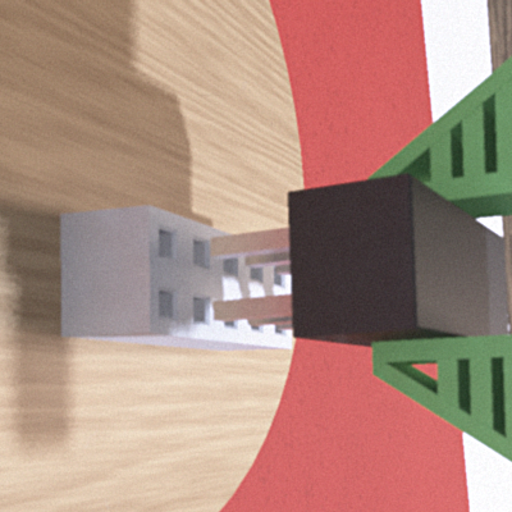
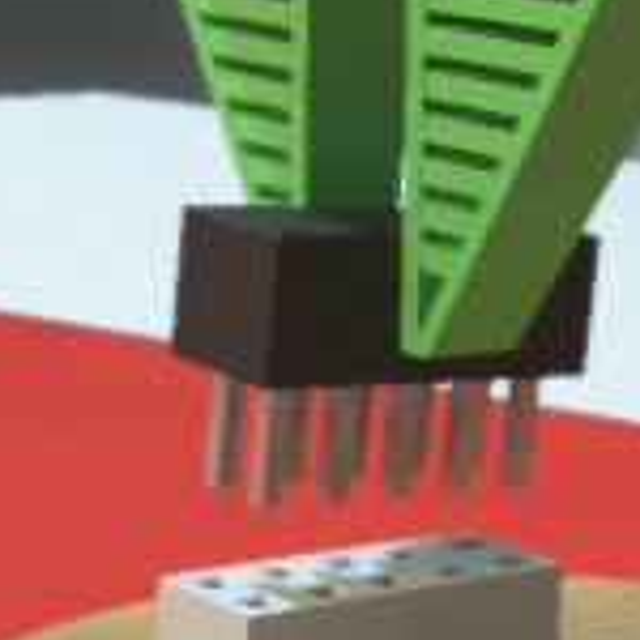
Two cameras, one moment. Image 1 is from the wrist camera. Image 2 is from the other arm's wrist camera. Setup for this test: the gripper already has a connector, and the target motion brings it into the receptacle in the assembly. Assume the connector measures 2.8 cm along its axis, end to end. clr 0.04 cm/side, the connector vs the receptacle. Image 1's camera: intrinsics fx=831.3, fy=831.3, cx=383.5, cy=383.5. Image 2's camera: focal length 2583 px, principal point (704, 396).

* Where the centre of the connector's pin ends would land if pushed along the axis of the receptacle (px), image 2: (367, 566)
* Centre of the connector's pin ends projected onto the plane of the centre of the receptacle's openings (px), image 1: (227, 296)
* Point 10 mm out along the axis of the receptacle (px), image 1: (291, 284)
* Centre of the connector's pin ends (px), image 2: (371, 485)
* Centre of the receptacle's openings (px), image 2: (367, 570)
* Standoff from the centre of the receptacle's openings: 9 mm
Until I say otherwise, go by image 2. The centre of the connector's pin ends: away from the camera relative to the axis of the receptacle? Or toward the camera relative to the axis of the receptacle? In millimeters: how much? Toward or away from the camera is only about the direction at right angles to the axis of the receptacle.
2 mm away
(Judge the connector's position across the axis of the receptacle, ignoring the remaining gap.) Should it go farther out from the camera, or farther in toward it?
Farther in toward the camera, 2 mm.
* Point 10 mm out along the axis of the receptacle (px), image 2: (371, 477)
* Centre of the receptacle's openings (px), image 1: (230, 287)
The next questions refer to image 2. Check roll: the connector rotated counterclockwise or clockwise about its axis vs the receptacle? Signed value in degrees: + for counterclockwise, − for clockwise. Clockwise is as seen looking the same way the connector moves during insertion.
0
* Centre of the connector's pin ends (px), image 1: (280, 293)
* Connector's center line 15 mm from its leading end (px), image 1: (375, 284)
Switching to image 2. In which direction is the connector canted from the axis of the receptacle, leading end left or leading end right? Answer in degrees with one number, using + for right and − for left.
-3
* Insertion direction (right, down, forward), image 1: [-0.94, 0.01, 0.34]
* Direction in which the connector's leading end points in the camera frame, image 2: [-0.12, 0.98, 0.18]
